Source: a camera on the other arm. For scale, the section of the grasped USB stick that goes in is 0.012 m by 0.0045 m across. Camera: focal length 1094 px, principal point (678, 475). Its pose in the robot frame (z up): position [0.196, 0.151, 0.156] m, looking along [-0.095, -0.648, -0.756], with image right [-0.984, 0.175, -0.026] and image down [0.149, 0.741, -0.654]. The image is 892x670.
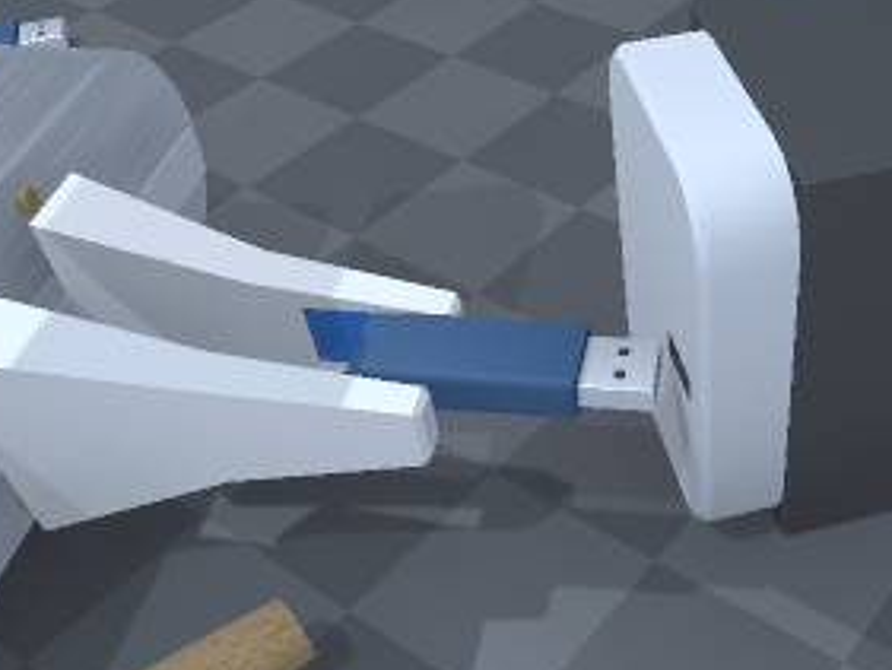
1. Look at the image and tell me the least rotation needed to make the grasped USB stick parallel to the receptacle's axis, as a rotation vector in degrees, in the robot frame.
[0, 1, 22]

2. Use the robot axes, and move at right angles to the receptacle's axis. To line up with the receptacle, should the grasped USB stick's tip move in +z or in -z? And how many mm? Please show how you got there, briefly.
Move down in the image ≈ -0.7 mm, along [-0.07, 0.70, -0.71]
Move away from the camera ≈ -0.6 mm, along [0.07, -0.71, -0.70]
z: -0.7 × -0.71 + -0.6 × -0.7 = 0.9 mm
=> +z, 0.9 mm

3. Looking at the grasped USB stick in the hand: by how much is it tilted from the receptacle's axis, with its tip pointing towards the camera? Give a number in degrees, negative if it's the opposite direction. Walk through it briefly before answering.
If it were straight, the grasped USB stick would be seen about 81° from end-on
It's seen about 96° from end-on
Its rear end leans 96 - 81 = 15° away from the camera, so its tip points towards the camera
=> 15

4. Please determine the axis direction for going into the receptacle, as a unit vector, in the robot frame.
[-0.99, -0.10, 0.00]

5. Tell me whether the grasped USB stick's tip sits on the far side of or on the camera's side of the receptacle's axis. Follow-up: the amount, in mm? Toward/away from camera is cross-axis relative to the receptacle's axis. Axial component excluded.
Hard to tell from this view: somewhere between 8.0 mm to the camera's side and 4.0 mm to the far side. I'd look again from closer, or from another side.
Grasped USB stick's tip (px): (657, 375)
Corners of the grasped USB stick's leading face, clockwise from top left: (661, 339), (662, 360), (653, 412), (653, 391)
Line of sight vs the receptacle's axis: 79 deg
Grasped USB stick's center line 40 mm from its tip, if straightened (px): (406, 430)
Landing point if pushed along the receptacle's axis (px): (679, 370)
